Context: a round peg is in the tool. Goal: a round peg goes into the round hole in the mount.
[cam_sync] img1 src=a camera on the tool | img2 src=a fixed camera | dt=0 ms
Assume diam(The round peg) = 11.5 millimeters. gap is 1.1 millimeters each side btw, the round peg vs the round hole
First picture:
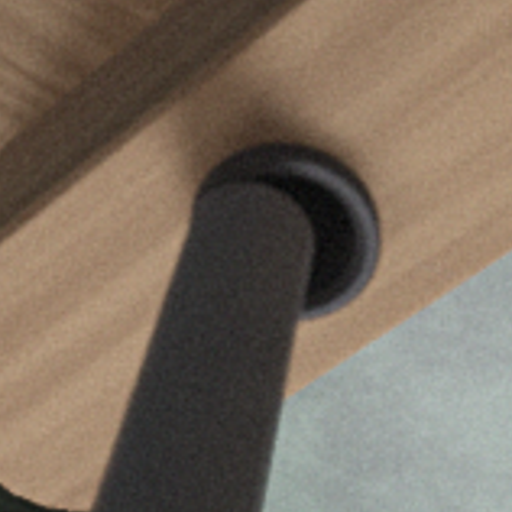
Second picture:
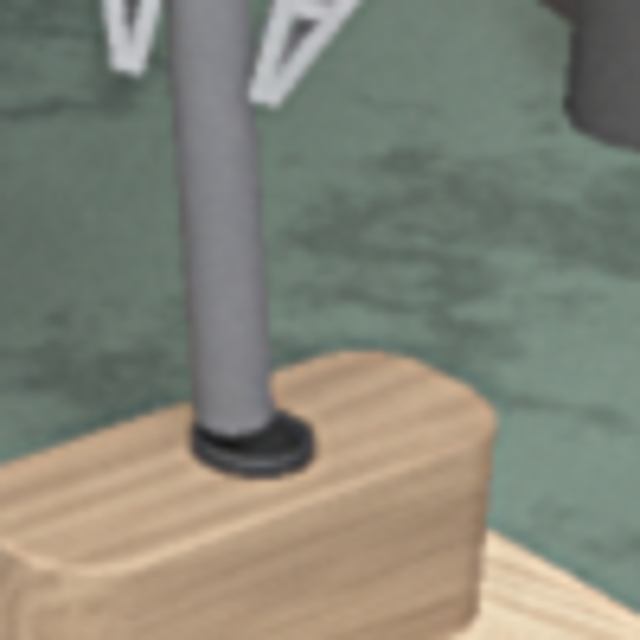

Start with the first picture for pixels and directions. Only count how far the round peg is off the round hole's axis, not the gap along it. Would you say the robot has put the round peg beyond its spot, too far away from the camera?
No
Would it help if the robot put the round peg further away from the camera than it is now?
Yes
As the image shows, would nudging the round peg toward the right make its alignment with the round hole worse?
No
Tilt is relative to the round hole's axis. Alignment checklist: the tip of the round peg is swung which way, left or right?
right
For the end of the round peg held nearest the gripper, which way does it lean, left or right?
left
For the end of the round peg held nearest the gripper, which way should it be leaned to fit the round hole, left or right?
right
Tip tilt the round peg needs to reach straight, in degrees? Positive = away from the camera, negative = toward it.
+5°
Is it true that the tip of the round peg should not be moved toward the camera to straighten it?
Yes
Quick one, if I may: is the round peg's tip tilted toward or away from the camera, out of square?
Toward
